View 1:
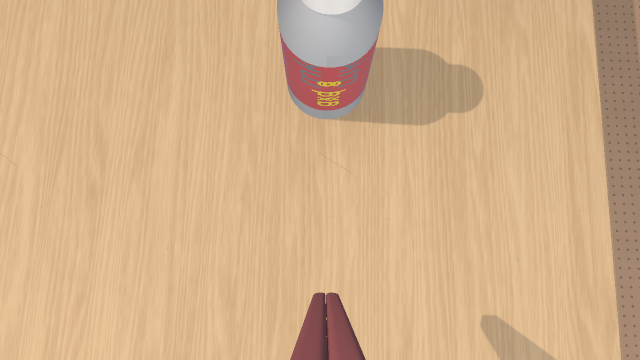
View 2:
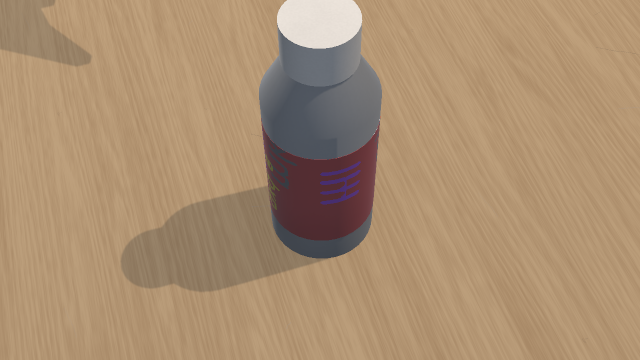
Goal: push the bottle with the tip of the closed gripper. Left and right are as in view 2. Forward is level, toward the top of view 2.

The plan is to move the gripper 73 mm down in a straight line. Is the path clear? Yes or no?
Yes
